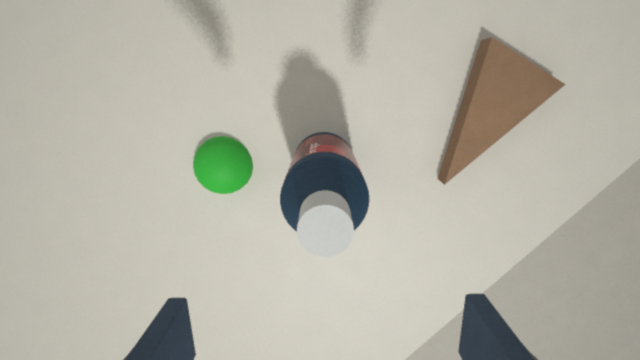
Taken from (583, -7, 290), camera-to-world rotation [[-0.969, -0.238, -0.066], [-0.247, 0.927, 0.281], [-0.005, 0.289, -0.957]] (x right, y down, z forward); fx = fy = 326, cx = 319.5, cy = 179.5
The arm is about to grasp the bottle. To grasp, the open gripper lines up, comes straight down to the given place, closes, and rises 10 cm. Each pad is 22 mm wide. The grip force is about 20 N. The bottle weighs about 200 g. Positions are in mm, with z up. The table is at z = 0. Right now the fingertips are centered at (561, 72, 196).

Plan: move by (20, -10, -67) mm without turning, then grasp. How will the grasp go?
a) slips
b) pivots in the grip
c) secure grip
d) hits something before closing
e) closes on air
c

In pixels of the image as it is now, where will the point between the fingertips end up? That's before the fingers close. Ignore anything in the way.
(293, 212)

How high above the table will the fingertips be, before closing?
129 mm

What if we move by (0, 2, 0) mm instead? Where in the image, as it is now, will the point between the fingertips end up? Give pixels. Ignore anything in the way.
(324, 329)

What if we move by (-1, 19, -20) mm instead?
(317, 327)

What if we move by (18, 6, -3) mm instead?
(273, 323)

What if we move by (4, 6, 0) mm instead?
(309, 337)
